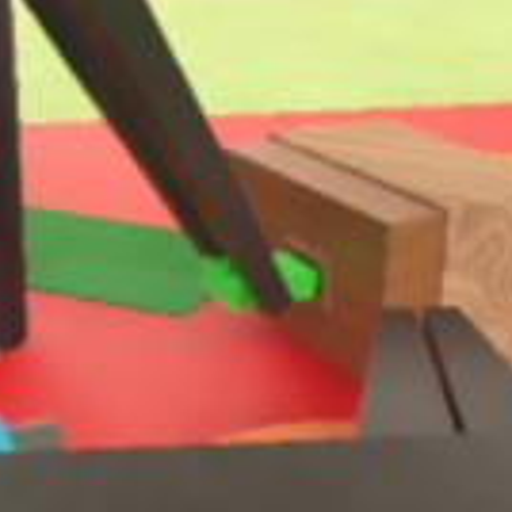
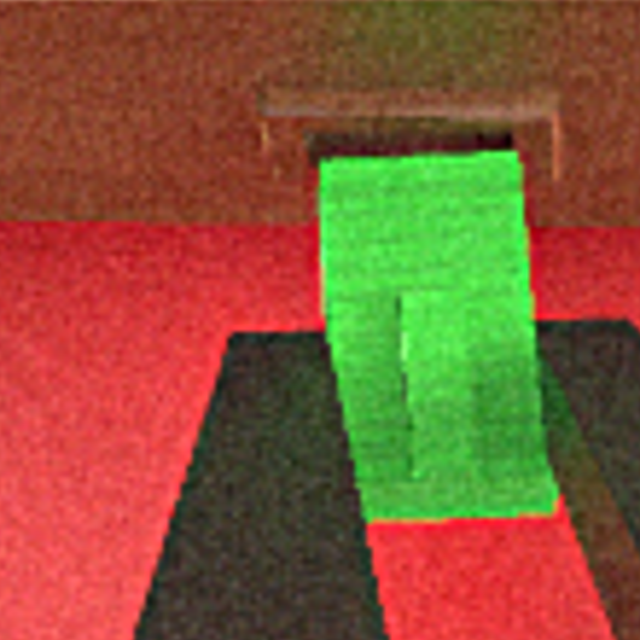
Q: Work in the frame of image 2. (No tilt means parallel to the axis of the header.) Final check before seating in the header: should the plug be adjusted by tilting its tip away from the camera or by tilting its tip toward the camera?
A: It should be adjusted by tilting its tip 7° toward the camera.
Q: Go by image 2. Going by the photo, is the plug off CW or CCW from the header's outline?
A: It's off 6° CW.
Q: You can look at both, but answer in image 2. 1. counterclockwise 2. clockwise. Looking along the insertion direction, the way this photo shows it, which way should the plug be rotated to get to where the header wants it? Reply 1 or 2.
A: 1
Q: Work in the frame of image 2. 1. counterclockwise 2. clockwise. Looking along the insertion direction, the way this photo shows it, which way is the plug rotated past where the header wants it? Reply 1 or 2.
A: 2
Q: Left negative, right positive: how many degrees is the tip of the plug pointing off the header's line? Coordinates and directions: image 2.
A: -5°
